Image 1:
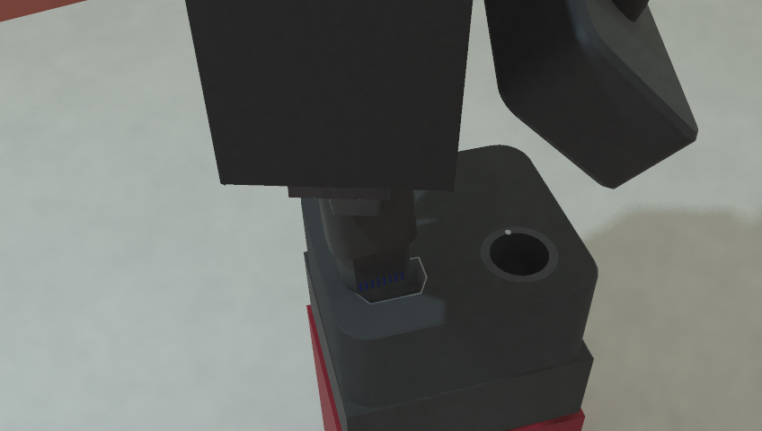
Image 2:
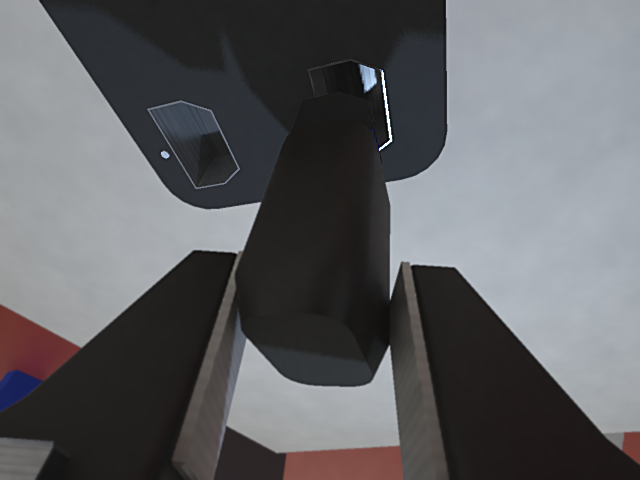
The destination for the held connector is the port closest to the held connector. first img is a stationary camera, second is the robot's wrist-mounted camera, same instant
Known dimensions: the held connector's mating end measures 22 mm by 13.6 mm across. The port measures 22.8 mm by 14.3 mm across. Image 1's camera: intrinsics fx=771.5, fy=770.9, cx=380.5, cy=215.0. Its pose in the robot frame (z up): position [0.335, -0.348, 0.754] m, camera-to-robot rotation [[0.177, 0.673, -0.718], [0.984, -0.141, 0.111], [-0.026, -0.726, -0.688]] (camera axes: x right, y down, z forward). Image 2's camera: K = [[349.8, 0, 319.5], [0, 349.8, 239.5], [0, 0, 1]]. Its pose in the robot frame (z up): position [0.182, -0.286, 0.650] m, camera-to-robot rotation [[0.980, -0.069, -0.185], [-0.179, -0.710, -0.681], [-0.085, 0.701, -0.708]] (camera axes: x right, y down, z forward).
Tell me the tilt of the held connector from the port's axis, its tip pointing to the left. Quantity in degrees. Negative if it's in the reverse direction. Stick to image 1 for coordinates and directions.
-3.3
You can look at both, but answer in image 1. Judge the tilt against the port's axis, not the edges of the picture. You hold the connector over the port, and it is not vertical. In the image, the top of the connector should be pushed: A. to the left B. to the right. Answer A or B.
B
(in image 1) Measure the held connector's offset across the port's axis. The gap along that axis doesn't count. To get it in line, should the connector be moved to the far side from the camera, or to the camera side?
To the camera side, 1 mm.
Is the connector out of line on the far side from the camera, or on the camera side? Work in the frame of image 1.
On the far side from the camera, 1 mm.
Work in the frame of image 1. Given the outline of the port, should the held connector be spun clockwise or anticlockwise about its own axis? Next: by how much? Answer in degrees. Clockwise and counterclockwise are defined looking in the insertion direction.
2.6° clockwise
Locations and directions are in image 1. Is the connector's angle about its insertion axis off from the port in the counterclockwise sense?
Yes.
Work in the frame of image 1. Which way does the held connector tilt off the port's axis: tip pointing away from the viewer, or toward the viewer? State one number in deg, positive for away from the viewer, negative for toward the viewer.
-3.2
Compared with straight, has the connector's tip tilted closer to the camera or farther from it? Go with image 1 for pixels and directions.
Closer to the camera.
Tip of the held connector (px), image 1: (375, 272)
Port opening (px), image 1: (389, 281)
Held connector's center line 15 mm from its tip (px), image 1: (371, 236)
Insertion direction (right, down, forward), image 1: [0.03, 0.73, 0.69]
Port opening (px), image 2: (353, 114)
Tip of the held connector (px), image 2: (346, 138)
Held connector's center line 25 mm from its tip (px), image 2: (334, 213)
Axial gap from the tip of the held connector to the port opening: 3 mm
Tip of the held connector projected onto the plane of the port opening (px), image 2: (346, 132)
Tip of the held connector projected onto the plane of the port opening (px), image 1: (375, 278)
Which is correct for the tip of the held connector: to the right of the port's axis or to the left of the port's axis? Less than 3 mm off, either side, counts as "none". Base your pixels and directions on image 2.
none
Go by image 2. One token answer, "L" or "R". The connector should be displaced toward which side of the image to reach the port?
R
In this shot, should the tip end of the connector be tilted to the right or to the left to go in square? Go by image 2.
It should be tilted to the left.
